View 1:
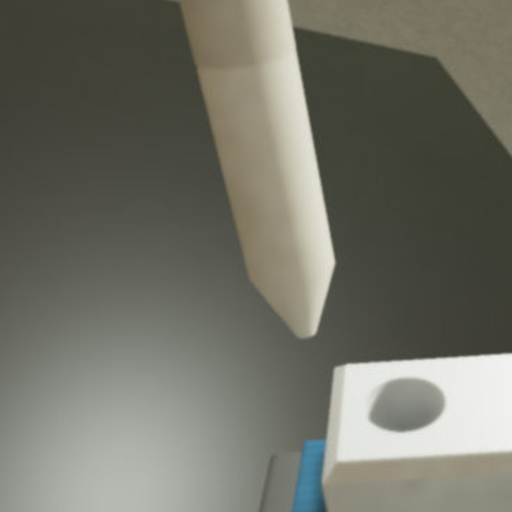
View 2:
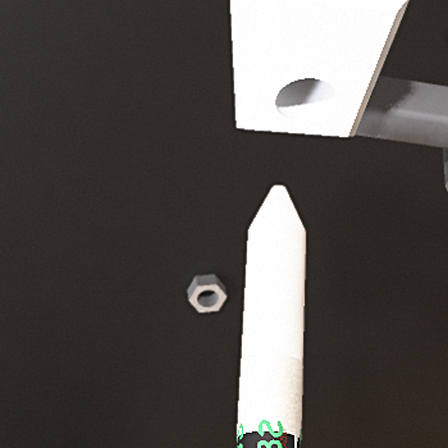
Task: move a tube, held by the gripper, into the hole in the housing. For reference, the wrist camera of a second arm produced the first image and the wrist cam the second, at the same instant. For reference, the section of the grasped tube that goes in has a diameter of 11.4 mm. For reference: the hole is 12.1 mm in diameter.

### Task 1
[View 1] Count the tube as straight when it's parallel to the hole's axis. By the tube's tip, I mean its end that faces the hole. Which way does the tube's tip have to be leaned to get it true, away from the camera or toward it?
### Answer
Away
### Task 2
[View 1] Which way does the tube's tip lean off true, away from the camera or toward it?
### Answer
Toward
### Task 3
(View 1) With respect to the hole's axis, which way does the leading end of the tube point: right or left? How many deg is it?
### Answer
right, 1°
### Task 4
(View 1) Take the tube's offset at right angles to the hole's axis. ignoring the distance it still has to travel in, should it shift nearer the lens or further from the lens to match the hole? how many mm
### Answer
nearer the lens, 5.5 mm
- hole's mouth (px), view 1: (404, 403)
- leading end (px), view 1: (305, 332)
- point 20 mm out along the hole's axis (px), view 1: (392, 289)
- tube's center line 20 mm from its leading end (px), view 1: (276, 200)
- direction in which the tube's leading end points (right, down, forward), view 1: [0.08, 0.83, 0.55]
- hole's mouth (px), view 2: (306, 101)
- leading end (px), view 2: (278, 189)
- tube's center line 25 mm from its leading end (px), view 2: (274, 301)
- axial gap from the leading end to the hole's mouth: 11.2 mm
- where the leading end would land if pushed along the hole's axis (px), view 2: (275, 144)
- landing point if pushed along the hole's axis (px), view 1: (317, 392)
